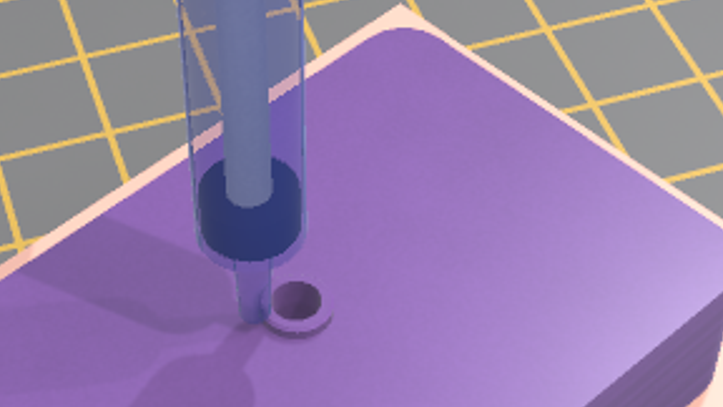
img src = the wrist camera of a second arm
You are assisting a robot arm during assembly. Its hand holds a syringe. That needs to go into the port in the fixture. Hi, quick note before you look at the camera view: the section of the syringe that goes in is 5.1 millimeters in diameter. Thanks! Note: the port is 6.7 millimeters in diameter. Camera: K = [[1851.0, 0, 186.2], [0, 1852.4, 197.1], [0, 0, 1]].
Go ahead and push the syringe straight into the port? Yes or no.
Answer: No. Shift the syringe 5.4 mm right and 2.1 mm away from the camera. Then push it straight in.
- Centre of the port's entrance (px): (296, 300)
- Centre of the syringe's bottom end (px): (255, 311)
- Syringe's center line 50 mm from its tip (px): (241, 24)
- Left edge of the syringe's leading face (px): (239, 312)
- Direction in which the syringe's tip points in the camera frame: [0.06, 0.68, 0.73]
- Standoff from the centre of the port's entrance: 0.7 mm
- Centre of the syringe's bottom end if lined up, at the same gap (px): (296, 297)
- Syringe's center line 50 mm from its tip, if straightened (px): (241, 24)
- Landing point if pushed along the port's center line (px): (255, 314)
